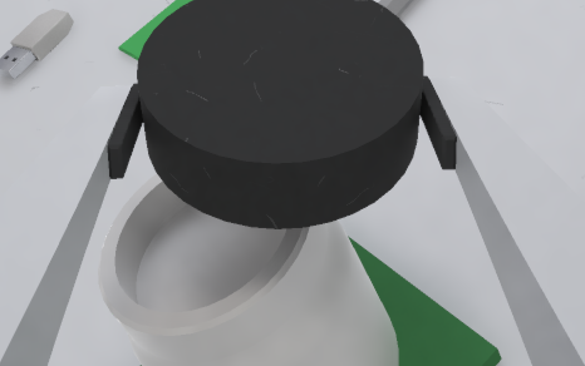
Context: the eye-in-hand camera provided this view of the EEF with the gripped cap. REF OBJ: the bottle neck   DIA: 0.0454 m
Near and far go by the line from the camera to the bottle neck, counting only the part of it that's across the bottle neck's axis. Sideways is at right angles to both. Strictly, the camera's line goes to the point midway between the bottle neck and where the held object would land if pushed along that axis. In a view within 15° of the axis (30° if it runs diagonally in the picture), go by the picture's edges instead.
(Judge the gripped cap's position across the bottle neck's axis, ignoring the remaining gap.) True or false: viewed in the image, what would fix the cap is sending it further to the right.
False

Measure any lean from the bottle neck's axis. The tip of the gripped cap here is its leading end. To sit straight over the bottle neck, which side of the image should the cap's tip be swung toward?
Right

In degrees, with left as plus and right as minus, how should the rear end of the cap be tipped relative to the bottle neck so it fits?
+18°
